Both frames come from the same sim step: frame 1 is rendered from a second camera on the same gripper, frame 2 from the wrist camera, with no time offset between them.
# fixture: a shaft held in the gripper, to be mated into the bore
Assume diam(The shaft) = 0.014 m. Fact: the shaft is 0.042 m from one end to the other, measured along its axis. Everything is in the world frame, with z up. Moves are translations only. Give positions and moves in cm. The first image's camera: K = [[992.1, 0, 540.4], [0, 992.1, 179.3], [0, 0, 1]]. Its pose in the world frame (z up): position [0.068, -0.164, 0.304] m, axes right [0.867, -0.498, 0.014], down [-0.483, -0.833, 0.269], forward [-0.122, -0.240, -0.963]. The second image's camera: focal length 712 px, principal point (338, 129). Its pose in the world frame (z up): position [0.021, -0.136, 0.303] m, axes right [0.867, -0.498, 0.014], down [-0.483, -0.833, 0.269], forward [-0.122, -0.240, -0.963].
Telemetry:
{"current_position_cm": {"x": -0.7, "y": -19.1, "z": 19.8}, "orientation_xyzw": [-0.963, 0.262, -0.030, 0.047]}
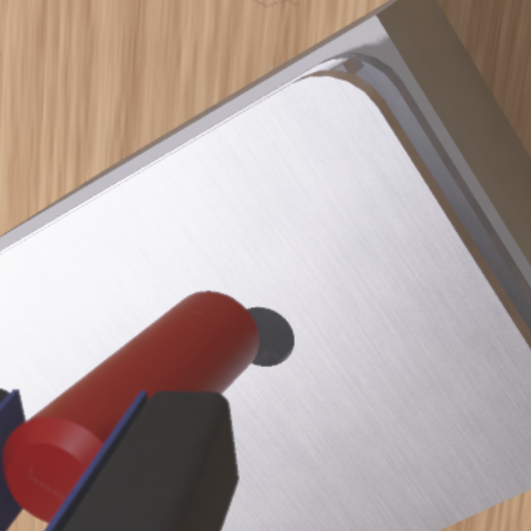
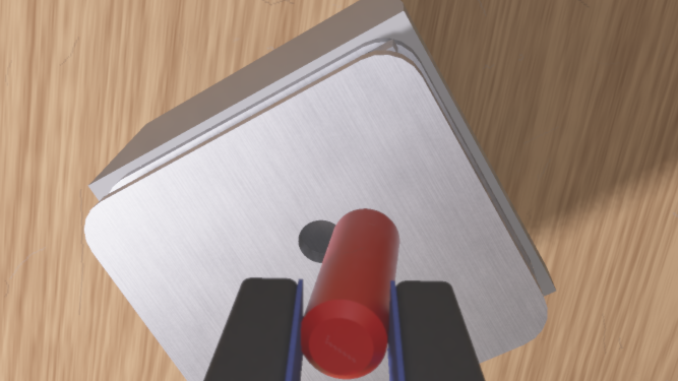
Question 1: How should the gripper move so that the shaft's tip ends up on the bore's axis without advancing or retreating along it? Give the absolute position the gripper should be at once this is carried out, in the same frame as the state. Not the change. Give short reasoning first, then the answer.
Now at {"x": -0.7, "y": -19.1, "z": 19.8}
Move by {"x": -2.8, "y": -1.8, "z": -0.3}
x: -0.7 - 2.8 = -3.5
y: -19.1 - 1.8 = -20.9
z: 19.8 - 0.3 = 19.5
So: {"x": -3.5, "y": -20.9, "z": 19.5}
